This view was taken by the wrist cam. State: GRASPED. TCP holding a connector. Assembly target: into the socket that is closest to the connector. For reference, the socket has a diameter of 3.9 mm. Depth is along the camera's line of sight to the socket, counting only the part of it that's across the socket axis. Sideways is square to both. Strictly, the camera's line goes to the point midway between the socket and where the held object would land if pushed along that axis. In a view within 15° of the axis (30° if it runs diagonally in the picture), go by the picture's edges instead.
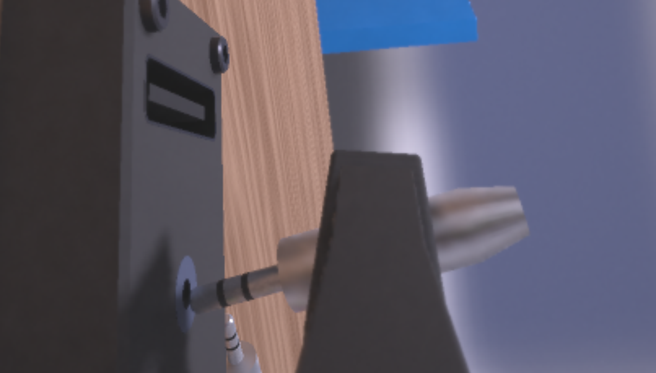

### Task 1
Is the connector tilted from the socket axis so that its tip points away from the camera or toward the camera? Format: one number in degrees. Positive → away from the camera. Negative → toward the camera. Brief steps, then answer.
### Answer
If it were straight, the connector would be seen about 74° from end-on
It's seen about 67° from end-on
Its back end leans 74 - 67 = 7° toward the camera, so its tip points away from the camera
=> 7

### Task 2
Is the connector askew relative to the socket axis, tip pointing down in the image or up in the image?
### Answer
Down

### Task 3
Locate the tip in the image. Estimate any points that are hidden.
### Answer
(192, 301)

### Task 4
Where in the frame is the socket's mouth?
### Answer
(186, 293)

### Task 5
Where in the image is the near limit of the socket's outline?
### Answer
(182, 293)

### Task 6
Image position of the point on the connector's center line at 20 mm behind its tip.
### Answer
(332, 263)

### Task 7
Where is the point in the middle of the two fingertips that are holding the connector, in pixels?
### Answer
(371, 239)

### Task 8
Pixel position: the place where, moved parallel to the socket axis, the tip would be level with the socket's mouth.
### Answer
(185, 302)

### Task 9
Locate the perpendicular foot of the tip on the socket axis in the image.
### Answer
(194, 293)

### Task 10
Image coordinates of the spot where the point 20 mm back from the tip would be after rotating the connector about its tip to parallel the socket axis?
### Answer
(339, 292)
